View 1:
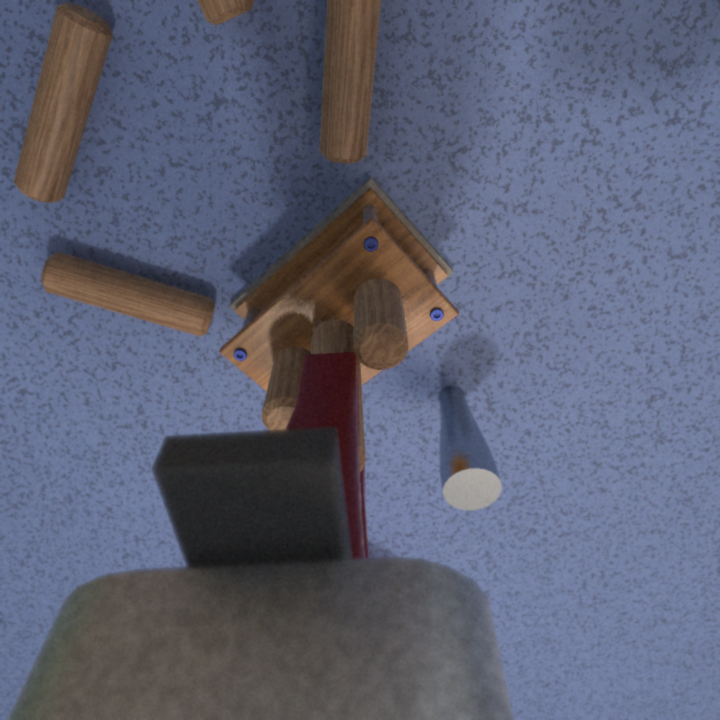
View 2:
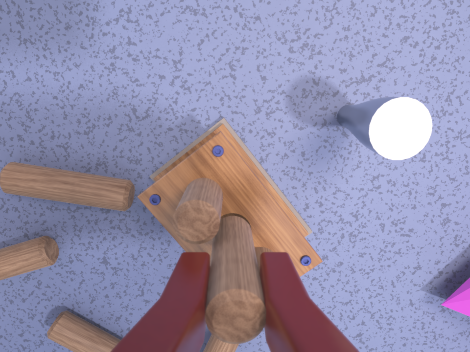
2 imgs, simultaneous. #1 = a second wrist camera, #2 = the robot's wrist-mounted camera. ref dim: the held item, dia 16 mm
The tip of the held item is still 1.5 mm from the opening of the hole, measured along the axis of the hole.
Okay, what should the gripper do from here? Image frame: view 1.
It's lined up and straight, so guide it straight in.
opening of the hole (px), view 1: (335, 334)
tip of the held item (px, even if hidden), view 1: (335, 336)
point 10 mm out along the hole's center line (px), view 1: (334, 349)
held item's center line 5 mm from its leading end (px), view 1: (335, 344)
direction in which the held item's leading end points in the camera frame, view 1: [-0.03, -0.56, 0.83]
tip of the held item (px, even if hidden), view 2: (232, 232)
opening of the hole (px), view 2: (232, 231)
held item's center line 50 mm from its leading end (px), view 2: (235, 295)
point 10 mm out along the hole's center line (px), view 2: (232, 240)
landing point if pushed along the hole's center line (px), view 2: (232, 230)
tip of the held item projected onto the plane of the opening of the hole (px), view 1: (335, 334)
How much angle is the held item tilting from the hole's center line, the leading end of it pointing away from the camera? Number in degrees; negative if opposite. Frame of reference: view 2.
2
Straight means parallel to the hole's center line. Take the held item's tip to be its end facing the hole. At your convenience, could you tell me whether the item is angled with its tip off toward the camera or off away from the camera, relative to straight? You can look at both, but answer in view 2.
Away
